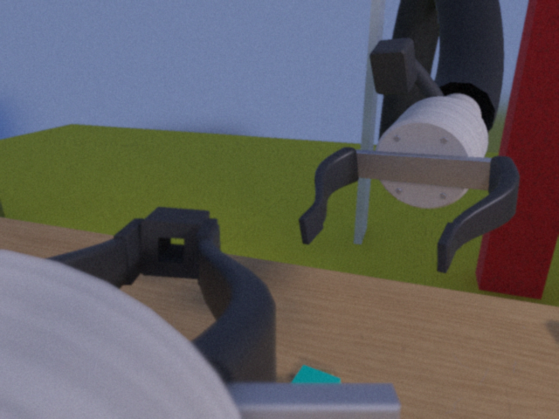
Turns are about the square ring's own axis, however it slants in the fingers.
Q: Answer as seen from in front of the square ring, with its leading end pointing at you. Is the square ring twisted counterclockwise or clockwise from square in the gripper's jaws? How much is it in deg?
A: counterclockwise, 4.6°
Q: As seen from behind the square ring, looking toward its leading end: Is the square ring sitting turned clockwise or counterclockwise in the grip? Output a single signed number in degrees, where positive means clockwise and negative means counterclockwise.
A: 4.6
